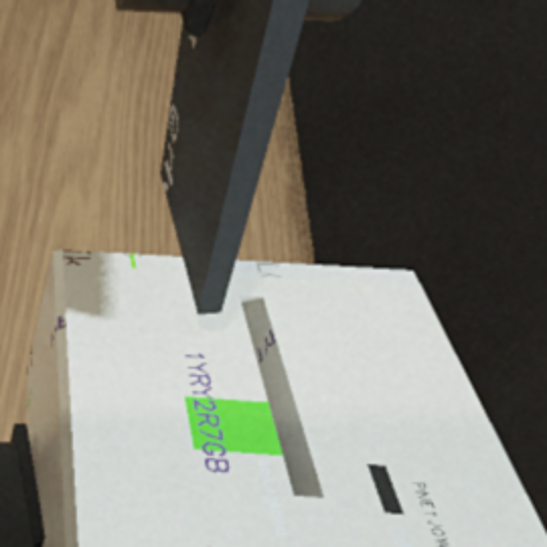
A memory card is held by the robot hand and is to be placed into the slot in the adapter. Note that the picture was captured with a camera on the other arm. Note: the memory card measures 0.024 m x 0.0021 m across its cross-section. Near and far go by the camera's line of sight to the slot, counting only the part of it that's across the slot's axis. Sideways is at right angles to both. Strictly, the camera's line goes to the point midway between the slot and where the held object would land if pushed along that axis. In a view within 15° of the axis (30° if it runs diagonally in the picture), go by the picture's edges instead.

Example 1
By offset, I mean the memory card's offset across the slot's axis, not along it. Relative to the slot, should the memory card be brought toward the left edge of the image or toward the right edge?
It should be brought toward the right edge.
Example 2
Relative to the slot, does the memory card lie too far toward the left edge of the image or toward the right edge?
It lies too far toward the left edge.
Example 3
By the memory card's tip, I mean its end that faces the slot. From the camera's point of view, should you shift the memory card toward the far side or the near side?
The near side
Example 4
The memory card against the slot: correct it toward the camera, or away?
toward the camera
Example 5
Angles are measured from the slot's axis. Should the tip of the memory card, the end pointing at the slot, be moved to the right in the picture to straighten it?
No
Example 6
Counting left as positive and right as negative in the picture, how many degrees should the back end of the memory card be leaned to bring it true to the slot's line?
-10°
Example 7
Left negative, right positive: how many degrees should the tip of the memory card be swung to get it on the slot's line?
-10°
